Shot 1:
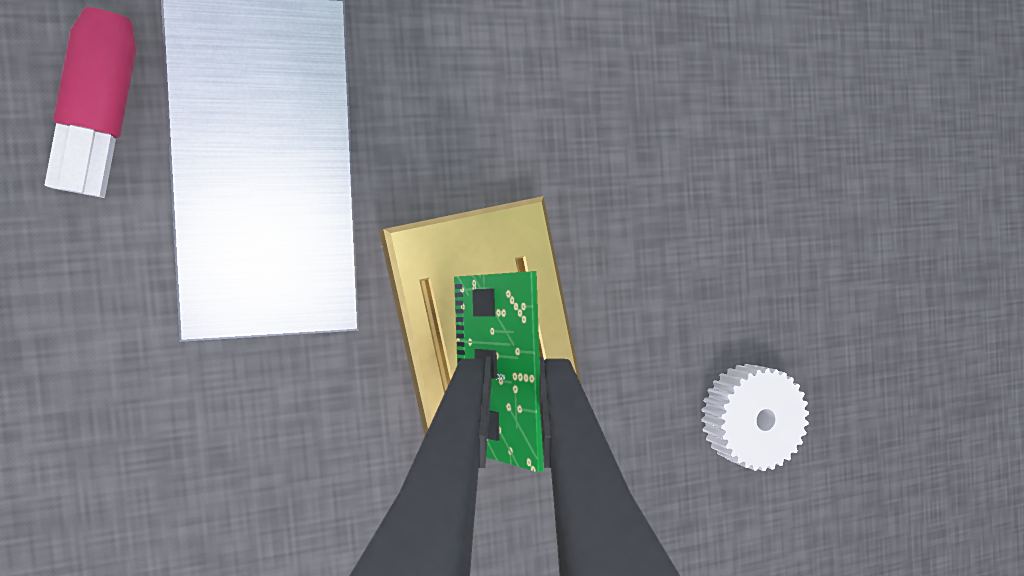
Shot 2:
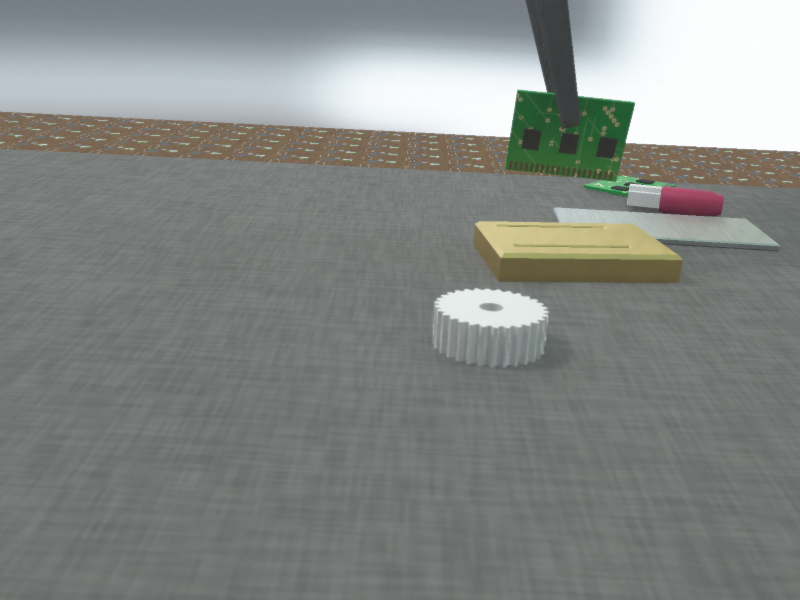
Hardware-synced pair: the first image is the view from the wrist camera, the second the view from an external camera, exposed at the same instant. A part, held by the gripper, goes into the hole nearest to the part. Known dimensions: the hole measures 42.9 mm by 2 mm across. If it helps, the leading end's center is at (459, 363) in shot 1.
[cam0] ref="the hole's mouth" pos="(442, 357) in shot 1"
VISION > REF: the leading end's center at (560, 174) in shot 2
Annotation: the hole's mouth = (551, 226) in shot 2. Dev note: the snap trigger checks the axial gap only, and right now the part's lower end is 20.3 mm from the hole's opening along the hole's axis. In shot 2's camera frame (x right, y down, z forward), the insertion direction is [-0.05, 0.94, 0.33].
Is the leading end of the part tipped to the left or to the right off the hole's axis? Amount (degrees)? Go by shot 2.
5 degrees left
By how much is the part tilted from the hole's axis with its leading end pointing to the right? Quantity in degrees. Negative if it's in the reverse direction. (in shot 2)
-5
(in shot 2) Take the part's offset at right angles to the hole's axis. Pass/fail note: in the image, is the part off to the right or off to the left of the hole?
Off to the right
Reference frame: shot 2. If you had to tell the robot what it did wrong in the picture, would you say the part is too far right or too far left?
I'd say it's too far right.
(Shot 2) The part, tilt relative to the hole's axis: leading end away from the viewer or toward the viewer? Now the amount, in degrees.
17 degrees away
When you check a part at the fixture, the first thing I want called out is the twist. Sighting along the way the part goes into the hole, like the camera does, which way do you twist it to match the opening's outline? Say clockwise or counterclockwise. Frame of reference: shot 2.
counterclockwise
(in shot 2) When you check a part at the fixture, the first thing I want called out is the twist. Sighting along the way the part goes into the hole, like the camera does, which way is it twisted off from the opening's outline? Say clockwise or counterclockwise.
clockwise
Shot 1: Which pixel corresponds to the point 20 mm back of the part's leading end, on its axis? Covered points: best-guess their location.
(505, 367)
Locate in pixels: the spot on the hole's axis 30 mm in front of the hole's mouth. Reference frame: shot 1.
(470, 373)
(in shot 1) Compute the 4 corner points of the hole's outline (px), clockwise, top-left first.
(421, 281), (428, 279), (462, 432), (455, 434)
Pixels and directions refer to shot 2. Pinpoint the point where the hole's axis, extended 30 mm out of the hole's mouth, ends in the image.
(559, 149)
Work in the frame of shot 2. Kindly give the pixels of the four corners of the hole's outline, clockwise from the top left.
(497, 224), (603, 226), (605, 227), (498, 226)
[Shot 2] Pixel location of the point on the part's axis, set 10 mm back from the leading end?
(564, 151)
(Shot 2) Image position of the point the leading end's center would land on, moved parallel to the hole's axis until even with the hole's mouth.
(554, 226)
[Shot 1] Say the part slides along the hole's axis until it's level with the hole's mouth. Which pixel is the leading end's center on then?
(441, 353)
